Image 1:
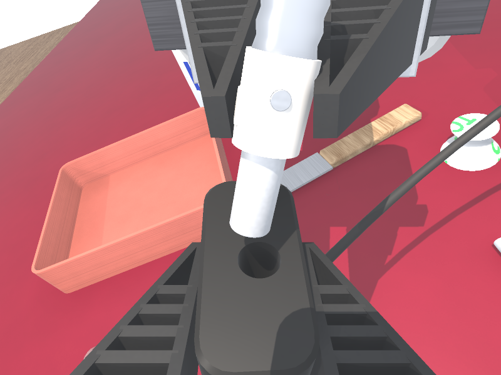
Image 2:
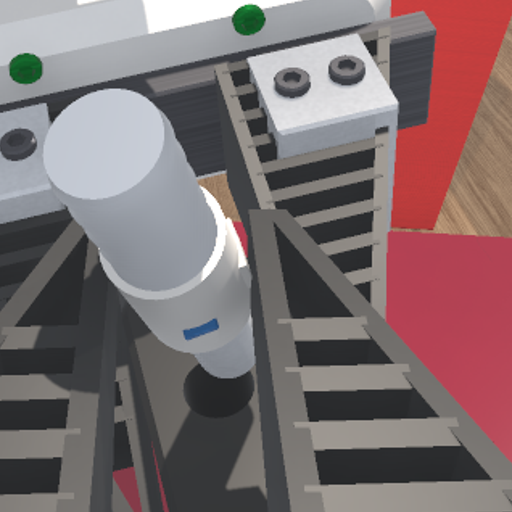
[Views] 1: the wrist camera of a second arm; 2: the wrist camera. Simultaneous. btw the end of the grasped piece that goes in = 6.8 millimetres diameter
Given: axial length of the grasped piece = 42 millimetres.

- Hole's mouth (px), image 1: (259, 259)
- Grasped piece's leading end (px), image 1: (249, 226)
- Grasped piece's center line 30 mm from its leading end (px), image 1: (288, 30)
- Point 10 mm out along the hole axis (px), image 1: (260, 223)
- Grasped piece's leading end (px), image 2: (228, 345)
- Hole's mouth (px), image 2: (218, 386)
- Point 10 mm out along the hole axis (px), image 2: (206, 324)
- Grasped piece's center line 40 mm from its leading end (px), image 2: (111, 156)
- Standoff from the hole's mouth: 7.6 mm
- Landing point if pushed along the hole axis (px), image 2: (237, 392)
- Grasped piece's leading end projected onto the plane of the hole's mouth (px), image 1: (249, 253)
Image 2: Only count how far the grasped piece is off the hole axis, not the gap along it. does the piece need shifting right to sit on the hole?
no
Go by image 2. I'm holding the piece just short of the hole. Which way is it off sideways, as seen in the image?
Right.
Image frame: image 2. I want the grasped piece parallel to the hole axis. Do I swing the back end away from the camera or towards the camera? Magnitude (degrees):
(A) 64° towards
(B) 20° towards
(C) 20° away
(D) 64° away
C
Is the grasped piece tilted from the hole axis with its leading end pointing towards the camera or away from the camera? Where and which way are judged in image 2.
Away
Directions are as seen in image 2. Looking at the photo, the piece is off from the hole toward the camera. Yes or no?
Yes
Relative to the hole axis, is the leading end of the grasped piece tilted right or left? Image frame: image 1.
Left
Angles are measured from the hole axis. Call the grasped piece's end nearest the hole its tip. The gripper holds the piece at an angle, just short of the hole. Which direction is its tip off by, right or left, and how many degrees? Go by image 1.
Left, 9 degrees
